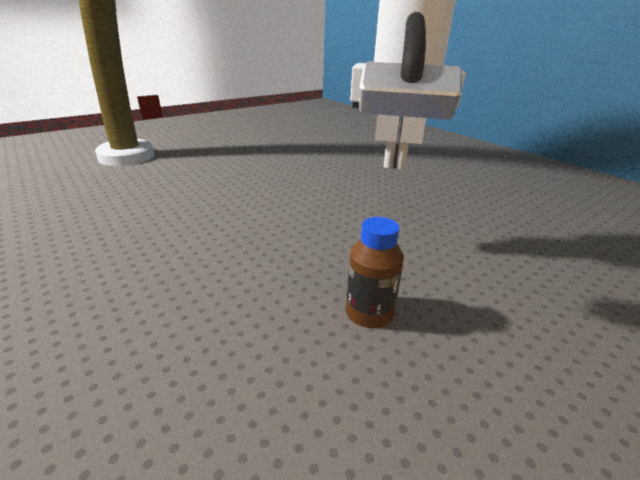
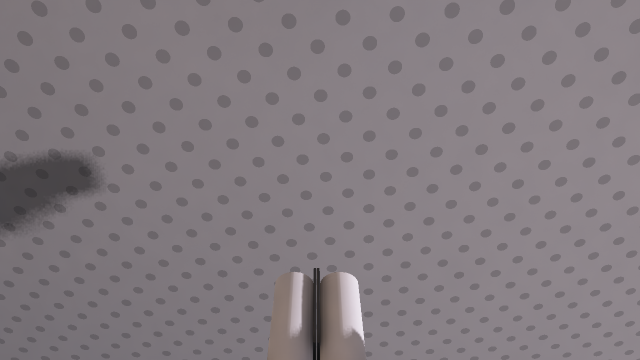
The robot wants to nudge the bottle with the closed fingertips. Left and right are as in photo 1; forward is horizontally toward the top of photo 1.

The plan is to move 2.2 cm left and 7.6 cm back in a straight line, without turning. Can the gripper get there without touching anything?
Yes
